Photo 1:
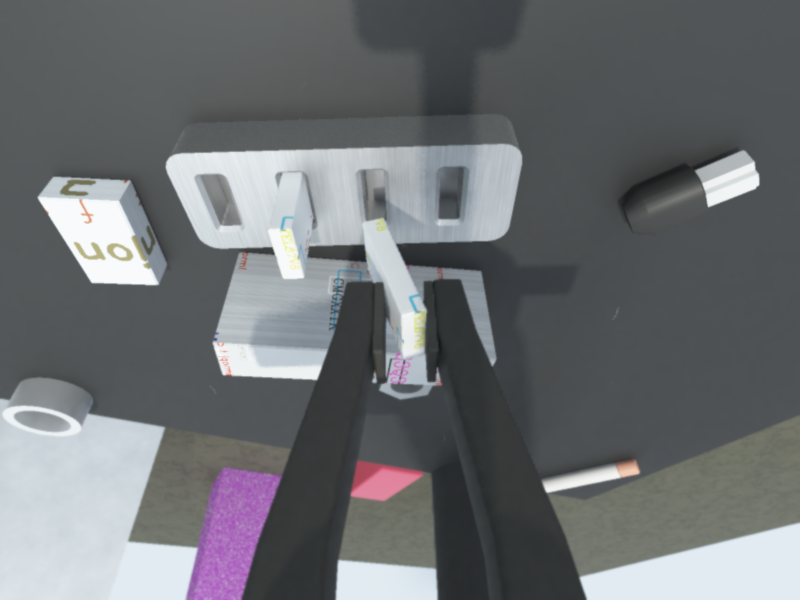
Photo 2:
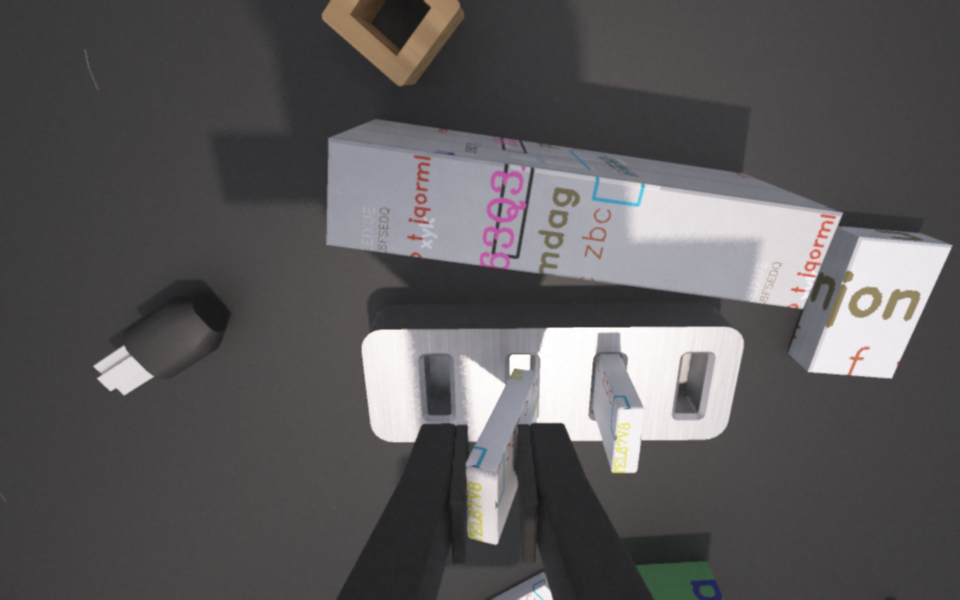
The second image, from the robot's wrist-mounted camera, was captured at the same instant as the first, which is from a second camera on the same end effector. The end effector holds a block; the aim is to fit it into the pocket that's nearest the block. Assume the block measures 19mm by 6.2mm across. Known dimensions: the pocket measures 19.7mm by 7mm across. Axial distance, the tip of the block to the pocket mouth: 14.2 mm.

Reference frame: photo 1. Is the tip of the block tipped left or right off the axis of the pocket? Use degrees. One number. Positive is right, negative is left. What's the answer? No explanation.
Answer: -17
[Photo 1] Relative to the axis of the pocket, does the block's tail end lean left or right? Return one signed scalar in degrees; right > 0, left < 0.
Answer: 17
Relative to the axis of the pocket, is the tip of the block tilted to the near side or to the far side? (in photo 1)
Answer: Far side
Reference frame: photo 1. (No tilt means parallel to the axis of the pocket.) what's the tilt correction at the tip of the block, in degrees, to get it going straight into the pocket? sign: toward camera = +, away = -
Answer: +2°
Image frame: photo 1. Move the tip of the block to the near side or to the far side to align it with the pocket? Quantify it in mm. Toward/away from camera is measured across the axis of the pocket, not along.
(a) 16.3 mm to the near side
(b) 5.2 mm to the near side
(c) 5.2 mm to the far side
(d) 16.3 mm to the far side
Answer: b
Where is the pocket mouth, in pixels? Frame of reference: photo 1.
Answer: (374, 199)
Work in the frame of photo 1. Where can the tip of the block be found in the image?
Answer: (375, 244)
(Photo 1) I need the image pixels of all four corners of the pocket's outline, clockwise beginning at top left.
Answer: (360, 173), (383, 172), (386, 224), (365, 224)
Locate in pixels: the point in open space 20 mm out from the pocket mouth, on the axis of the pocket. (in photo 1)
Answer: (372, 244)
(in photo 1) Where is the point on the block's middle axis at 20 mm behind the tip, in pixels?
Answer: (395, 291)
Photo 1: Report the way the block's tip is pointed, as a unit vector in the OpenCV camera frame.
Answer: [-0.31, -0.72, 0.62]
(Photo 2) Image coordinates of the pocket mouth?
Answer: (522, 388)
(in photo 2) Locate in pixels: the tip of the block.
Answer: (525, 401)
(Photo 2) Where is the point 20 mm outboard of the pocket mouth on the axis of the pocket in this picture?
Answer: (527, 433)
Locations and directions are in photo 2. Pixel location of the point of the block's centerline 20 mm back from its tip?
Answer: (503, 452)
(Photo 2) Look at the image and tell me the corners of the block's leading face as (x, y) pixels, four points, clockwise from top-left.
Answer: (513, 366), (538, 370), (536, 434), (513, 430)
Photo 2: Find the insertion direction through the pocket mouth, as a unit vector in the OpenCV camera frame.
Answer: [0.00, -0.40, 0.92]
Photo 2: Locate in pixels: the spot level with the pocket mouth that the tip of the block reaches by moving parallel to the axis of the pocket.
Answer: (522, 372)
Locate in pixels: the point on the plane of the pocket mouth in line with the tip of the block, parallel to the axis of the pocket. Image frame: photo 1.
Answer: (375, 213)
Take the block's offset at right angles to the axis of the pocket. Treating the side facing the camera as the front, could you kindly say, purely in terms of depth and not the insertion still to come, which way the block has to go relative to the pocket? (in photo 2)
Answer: Toward the back
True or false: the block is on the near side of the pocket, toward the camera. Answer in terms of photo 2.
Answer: True
